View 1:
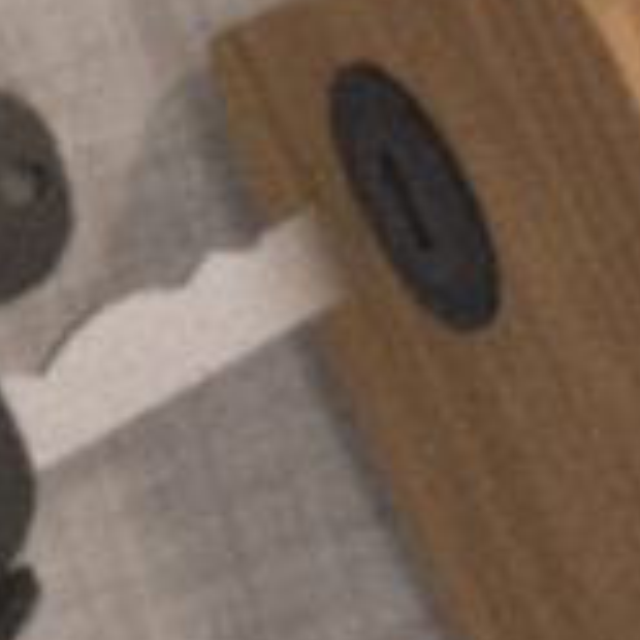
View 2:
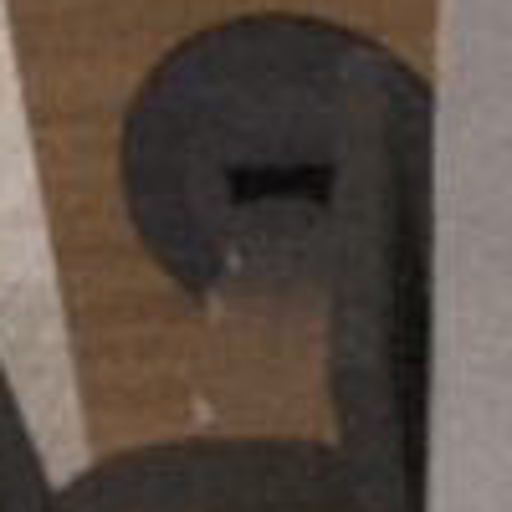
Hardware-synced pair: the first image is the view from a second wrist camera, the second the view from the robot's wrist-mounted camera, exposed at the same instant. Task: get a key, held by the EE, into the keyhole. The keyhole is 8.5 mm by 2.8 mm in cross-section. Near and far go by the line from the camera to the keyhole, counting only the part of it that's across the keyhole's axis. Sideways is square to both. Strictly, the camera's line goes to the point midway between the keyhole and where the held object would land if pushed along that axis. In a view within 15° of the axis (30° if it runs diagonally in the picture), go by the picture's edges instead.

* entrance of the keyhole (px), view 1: (405, 200)
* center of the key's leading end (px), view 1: (361, 223)
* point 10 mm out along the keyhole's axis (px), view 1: (292, 262)
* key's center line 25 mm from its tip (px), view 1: (62, 388)
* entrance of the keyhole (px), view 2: (291, 184)
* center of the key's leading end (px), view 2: (286, 213)
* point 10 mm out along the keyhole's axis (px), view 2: (277, 258)
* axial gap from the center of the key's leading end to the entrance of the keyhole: 3.8 mm
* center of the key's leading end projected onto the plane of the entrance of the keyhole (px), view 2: (291, 186)
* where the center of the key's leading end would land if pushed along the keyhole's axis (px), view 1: (404, 200)
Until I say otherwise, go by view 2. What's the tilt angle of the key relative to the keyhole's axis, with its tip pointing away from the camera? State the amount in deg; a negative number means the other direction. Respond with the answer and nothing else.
0
